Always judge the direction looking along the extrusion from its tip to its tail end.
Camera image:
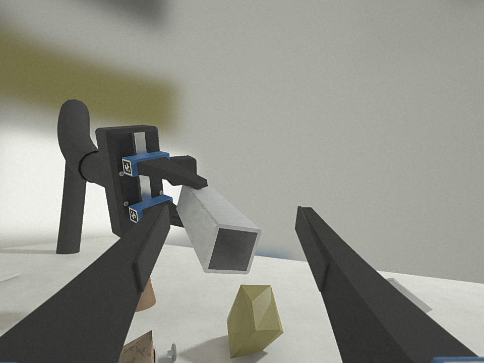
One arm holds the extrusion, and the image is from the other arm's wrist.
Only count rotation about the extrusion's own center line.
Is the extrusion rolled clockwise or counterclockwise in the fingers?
Clockwise
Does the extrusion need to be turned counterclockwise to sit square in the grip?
Yes
